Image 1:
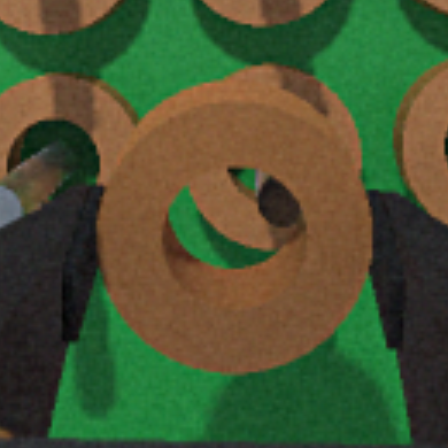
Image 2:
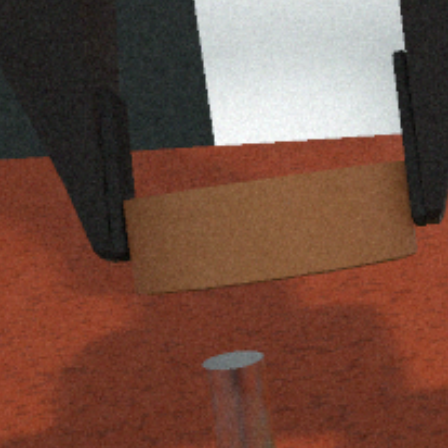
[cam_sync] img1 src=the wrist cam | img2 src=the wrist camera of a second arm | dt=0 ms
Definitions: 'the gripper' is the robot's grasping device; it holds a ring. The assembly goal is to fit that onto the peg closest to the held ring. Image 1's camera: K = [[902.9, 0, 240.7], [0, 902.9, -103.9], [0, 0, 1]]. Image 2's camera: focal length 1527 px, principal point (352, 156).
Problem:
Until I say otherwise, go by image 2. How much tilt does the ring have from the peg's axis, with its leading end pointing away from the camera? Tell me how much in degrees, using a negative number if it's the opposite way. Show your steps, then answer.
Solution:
Leading end at (277, 273)
10 mm back along its center line: (267, 200)
If it were straight, that would be at (267, 201)
The difference has a component of 2.1 px away from the camera
At about 1.25 px/mm, that's 2.1 / 1.25 = 1.7 mm
Its tail end leans asin(1.7 / 10) = 10° that way, so its leading end points toward the camera
So: -10

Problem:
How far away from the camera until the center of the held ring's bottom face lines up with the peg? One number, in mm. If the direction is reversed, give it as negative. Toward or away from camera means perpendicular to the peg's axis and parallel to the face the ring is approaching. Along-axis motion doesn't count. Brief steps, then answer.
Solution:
Leading end at (277, 273), peg at (233, 360)
Gap along the axis ≈ 12.0 mm
Pushed straight on, it lands at (289, 356)
Its miss has a component of 5.6 px toward the camera
Scale that way ≈ 1.94 px/mm
Offset = 5.6 / 1.94 = 2.9 mm
So: 2.9
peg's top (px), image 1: (282, 200)
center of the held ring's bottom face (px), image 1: (233, 203)
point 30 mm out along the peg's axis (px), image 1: (293, 246)
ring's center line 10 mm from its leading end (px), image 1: (234, 230)
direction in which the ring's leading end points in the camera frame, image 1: [-0.02, -0.04, 1.00]
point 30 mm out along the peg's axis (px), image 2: (201, 149)
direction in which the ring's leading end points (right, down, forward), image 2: [0.14, 0.99, -0.02]
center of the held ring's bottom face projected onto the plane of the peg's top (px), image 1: (234, 189)

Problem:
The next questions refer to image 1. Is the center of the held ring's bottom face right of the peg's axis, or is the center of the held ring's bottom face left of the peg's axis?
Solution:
left

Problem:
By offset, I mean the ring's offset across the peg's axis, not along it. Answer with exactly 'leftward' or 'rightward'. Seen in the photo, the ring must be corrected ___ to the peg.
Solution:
rightward
